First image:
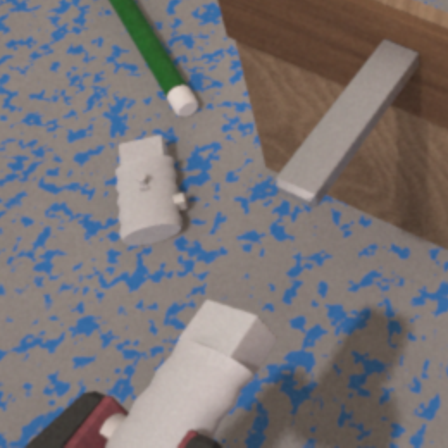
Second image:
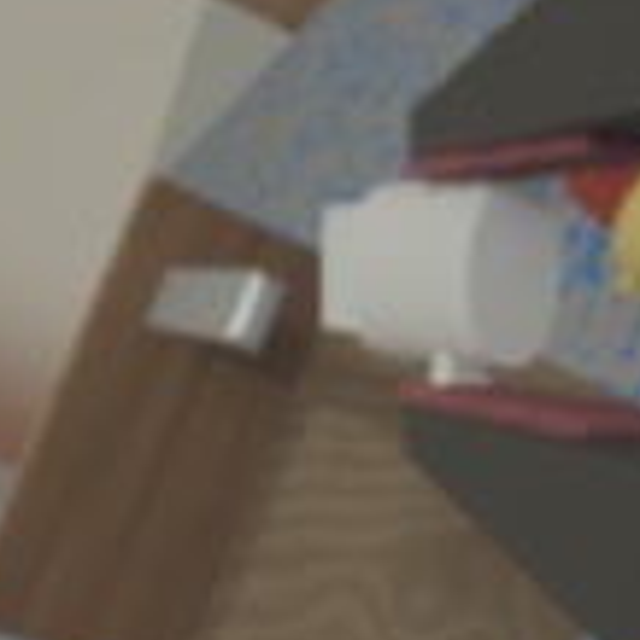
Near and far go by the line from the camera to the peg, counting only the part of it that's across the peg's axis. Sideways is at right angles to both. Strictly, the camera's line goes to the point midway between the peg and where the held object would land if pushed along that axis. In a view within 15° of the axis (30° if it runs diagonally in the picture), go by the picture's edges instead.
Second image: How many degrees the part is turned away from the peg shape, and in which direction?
22° counterclockwise
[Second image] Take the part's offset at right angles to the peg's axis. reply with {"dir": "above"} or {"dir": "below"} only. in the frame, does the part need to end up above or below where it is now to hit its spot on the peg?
{"dir": "below"}
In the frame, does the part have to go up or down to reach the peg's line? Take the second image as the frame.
It has to go down in the frame.
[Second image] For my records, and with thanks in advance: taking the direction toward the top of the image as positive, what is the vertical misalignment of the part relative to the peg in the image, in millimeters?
+6.6 mm
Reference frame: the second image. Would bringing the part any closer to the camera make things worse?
No
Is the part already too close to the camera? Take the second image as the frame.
No
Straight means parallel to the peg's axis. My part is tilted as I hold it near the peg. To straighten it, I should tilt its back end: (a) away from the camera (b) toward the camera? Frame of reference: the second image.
b
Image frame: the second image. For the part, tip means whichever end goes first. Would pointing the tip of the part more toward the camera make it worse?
Yes
